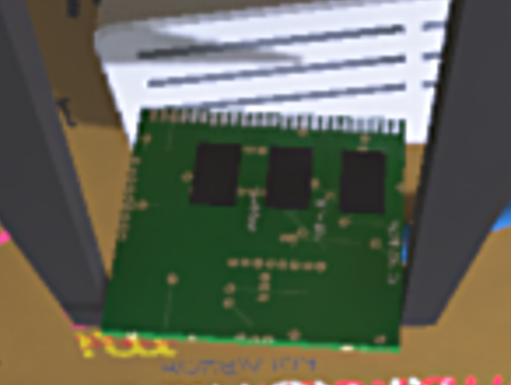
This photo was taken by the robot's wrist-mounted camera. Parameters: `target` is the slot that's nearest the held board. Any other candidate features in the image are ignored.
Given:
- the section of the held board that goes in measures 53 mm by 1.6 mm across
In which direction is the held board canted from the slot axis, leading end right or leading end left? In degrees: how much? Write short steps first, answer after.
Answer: Leading end at (273, 115)
50 mm back along its center line: (251, 321)
If it were straight, that would be at (268, 320)
The difference has a component of 16.5 px left
At about 5.62 px/mm, that's 16.5 / 5.62 = 2.9 mm
Its back end leans asin(2.9 / 50) = 3° that way, so its leading end points right
Answer: 3° right

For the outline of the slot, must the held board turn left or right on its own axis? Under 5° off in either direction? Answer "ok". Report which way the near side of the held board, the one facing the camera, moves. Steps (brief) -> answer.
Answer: Across its leading end, its midline runs from (144, 108) to (402, 121)
Matched to the slot, that would run from (147, 121) to (403, 108)
So it's rolled about 7° right
Answer: Left

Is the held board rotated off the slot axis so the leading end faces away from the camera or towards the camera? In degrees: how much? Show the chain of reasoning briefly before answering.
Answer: If it were straight, the held board would be seen about 42° from end-on
It's seen about 43° from end-on
Its back end leans 43 - 42 = 1° away from the camera, so its leading end points towards the camera
Answer: 1° towards

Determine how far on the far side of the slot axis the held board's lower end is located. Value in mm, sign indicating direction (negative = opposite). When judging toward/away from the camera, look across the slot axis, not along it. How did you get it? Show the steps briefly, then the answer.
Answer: Leading end at (273, 115), slot at (273, 71)
Gap along the axis ≈ 10.7 mm
Pushed straight in, it lands at (273, 76)
Its miss has a component of 4.9 px away from the camera
Scale that way ≈ 4.18 px/mm
Offset = 4.9 / 4.18 = 1.2 mm
Answer: +1.2
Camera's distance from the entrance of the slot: 21.4 cm
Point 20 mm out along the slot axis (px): (271, 145)
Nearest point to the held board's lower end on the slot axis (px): (272, 110)
